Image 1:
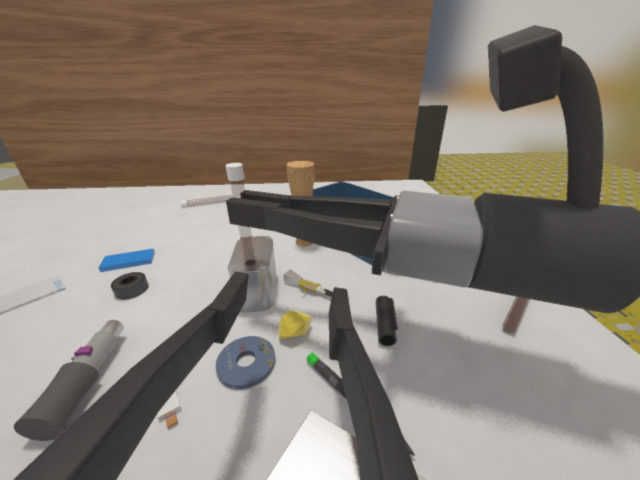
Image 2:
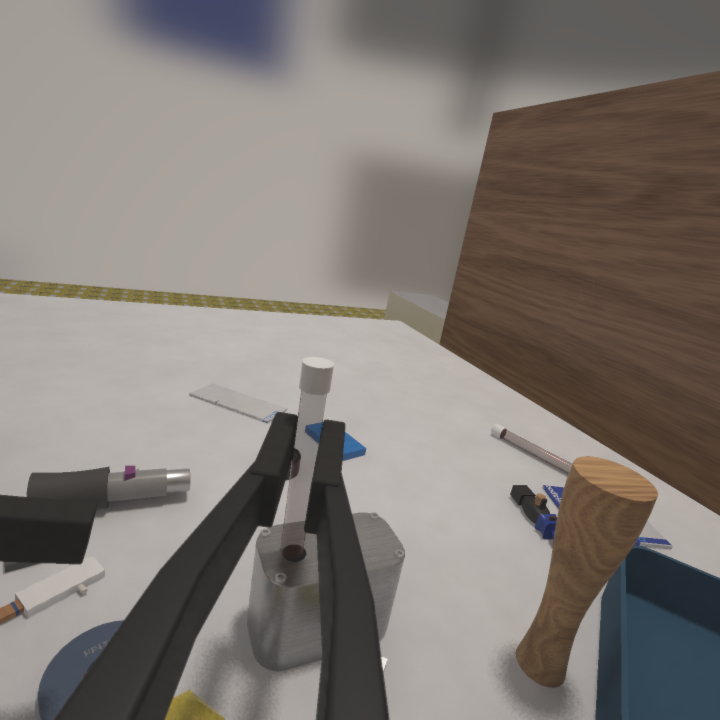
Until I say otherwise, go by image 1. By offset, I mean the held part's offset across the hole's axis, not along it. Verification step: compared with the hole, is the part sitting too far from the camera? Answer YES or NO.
NO
